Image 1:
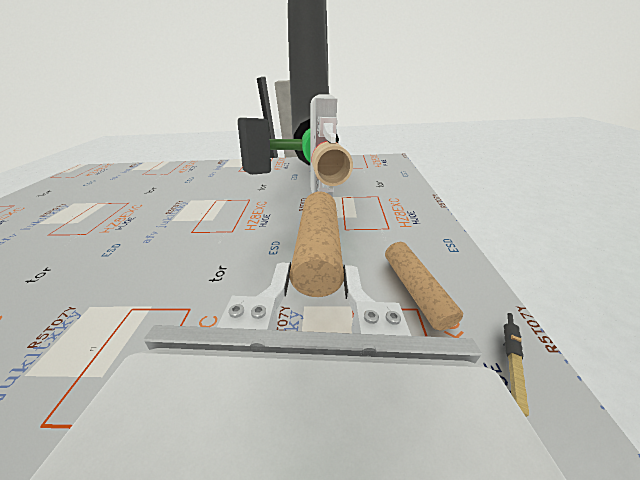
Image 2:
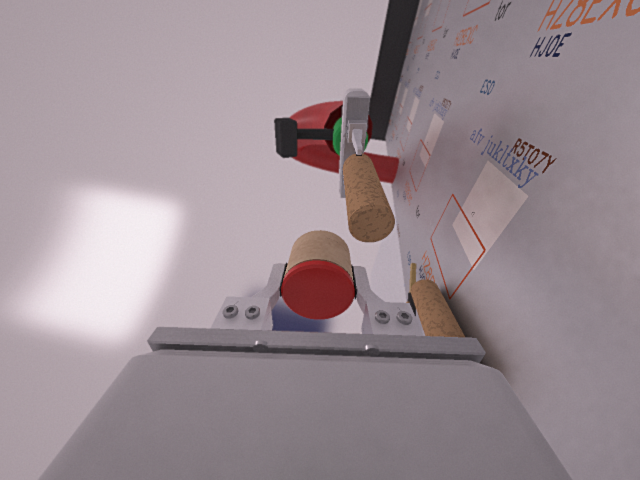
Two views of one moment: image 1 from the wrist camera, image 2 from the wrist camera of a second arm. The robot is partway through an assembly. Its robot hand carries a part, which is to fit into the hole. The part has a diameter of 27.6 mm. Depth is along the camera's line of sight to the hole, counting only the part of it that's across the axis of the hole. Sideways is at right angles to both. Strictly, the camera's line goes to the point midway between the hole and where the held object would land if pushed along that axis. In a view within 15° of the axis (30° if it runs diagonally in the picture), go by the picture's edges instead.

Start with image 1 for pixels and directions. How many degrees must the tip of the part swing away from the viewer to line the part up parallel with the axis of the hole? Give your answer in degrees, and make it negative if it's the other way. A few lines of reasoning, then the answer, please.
Tip at (319, 206)
50 mm back along its center line: (318, 234)
If it were straight, that would be at (328, 234)
The difference has a component of 3.7 px toward the viewer
At about 1.29 px/mm, that's 3.7 / 1.29 = 2.9 mm
Its tail end leans asin(2.9 / 50) = 3° that way, so its tip points away from the viewer
=> -3

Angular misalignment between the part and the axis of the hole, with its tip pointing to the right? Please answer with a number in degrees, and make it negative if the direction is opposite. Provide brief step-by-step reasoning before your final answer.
Tip at (319, 206)
50 mm back along its center line: (318, 234)
If it were straight, that would be at (328, 234)
The difference has a component of 8.5 px to the left
At about 1.48 px/mm, that's 8.5 / 1.48 = 5.7 mm
Its tail end leans asin(5.7 / 50) = 7° that way, so its tip points to the right
=> +7

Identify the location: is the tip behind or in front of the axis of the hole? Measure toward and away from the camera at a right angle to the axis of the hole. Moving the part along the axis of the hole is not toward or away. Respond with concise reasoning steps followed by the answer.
Image 1: tip at (319, 206), hole at (333, 166)
Image 2: tip at (371, 226), hole at (320, 256)
Let g be the gap along the axis, d the offset away from image 1's camera, and s the offset to the right in image 1
s ≈ -24.3 mm
In image 1 it looks 19.2 mm out along the axis: 0.28 g + 0.94 d + 0.2 s = 19.2
In image 2 it looks 19.7 mm out along the axis: 0.57 g - 0.33 d - 0.75 s = 19.7
Solving: g = 14.8 mm, d = 21.2 mm
=> behind
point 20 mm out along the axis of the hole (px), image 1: (338, 173)
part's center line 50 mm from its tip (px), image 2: (362, 189)
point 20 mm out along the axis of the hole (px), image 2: (321, 238)
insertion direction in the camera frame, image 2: [-0.04, 0.51, -0.86]
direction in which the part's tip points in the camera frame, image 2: [-0.04, 0.61, -0.79]
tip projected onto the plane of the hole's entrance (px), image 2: (376, 238)
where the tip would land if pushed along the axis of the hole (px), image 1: (318, 200)

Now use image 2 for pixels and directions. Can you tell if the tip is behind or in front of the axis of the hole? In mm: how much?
in front, 7.2 mm

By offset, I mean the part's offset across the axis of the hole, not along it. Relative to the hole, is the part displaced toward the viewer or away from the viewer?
Toward the viewer
